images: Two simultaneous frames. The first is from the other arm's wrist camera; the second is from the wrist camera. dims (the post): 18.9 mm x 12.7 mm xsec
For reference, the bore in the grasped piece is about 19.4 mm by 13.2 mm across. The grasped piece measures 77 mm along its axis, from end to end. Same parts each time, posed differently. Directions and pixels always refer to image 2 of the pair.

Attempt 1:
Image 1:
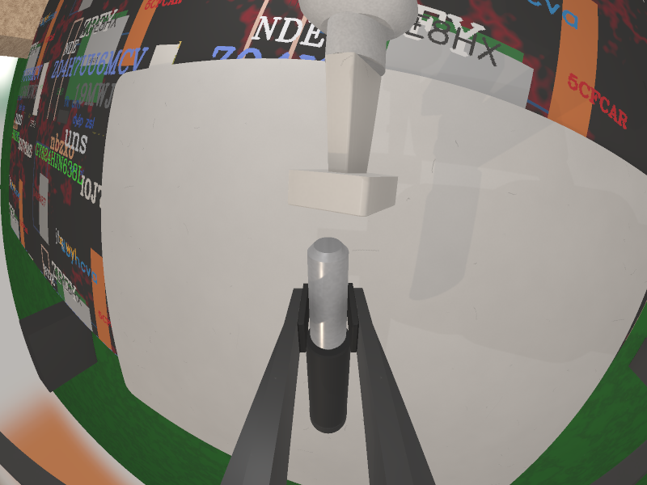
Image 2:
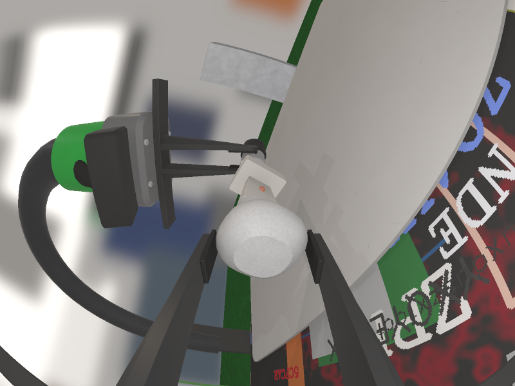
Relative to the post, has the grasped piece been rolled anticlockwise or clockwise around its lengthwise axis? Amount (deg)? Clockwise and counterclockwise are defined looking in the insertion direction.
28 degrees clockwise
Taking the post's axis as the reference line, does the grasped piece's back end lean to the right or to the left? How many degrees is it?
2 degrees right
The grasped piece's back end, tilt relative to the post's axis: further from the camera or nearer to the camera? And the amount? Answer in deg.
4 degrees further
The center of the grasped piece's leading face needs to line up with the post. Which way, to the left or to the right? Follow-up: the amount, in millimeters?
3.6 mm left

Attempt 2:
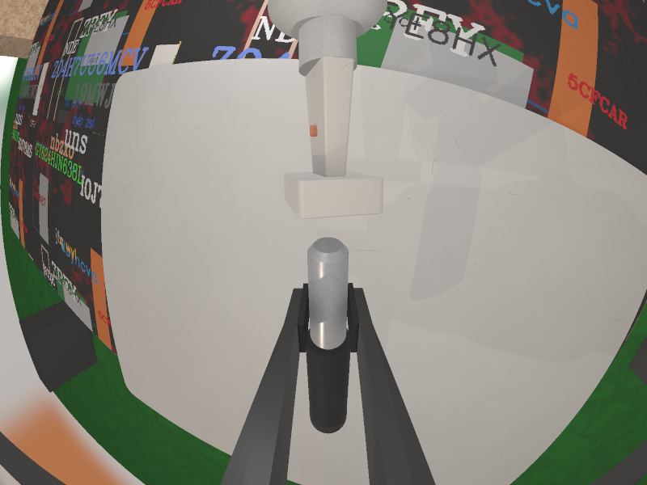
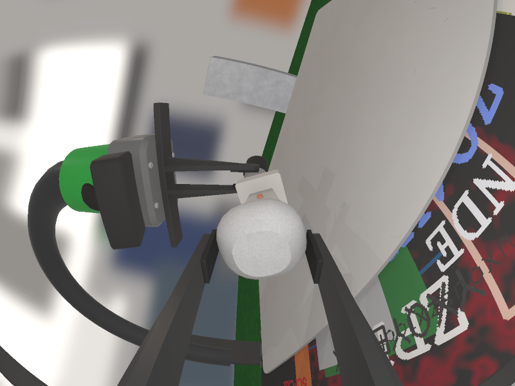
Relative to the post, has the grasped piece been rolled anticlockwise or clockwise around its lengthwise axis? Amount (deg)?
16 degrees anticlockwise
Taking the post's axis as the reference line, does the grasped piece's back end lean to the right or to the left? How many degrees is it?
0 degrees
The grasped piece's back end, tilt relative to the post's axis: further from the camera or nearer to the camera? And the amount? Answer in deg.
0 degrees
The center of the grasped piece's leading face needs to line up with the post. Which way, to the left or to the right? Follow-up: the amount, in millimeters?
5.4 mm left

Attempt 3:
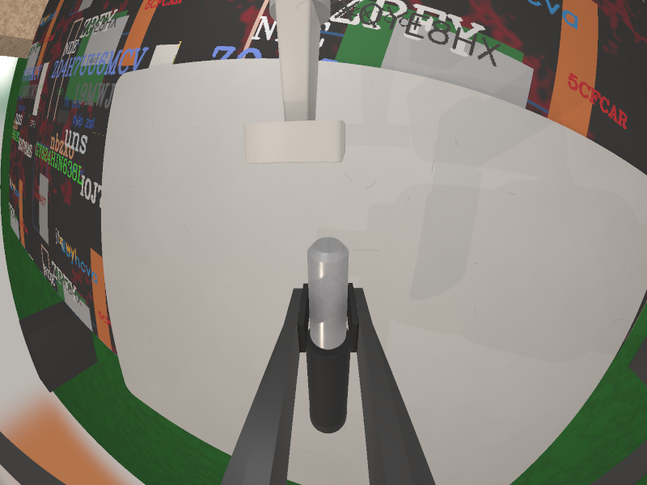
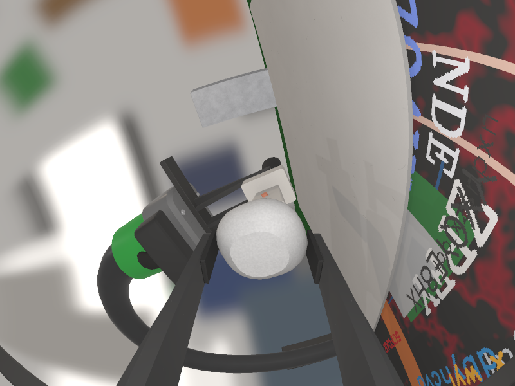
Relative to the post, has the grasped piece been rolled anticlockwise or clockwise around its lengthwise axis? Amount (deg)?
5 degrees clockwise
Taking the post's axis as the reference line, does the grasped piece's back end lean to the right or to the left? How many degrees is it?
4 degrees left
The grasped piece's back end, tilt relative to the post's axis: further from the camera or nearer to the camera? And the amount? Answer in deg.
2 degrees further
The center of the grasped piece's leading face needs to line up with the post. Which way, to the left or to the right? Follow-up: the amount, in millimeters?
3.1 mm right

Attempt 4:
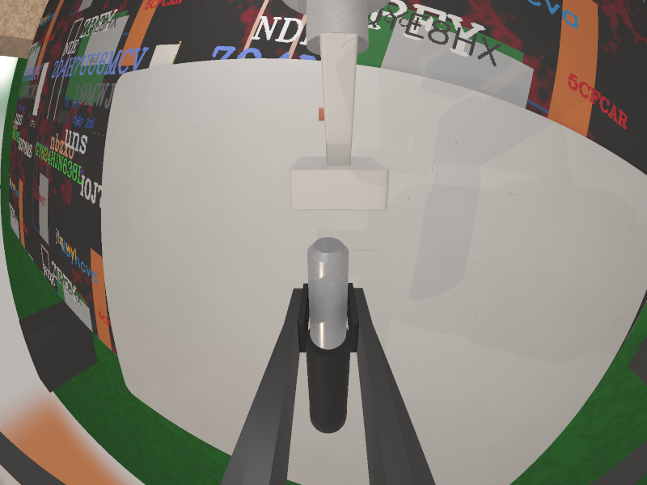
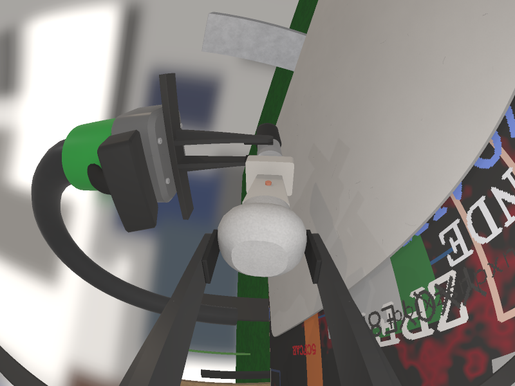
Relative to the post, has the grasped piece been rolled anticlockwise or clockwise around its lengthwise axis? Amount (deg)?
0 degrees
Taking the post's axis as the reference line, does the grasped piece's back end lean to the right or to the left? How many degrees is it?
5 degrees left
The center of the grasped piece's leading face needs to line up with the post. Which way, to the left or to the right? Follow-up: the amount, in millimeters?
0.6 mm right

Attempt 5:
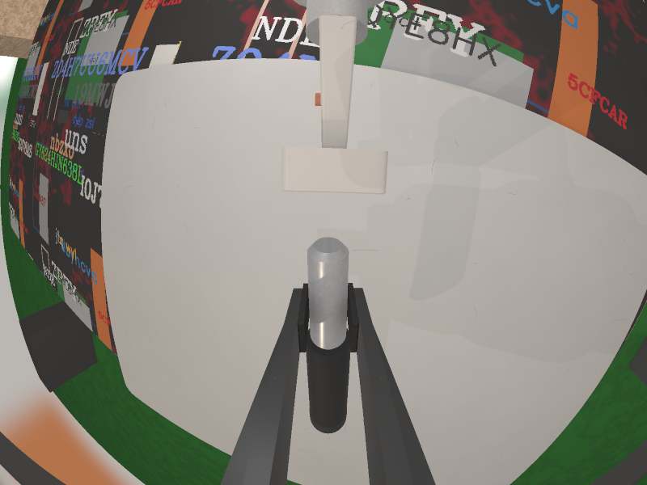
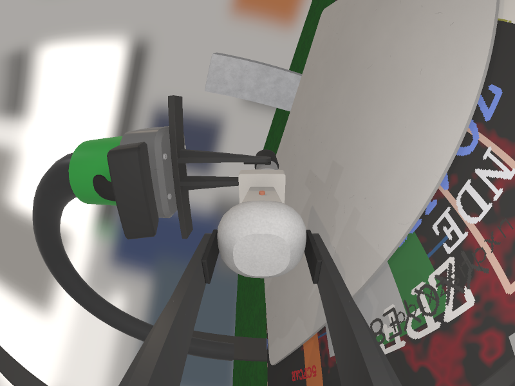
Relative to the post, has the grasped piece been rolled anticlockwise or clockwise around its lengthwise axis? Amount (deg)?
0 degrees
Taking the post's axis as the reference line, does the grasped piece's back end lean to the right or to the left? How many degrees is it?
0 degrees
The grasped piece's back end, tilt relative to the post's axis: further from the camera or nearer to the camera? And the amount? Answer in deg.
2 degrees further
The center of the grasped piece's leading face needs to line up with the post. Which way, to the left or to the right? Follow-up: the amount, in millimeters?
4.4 mm right
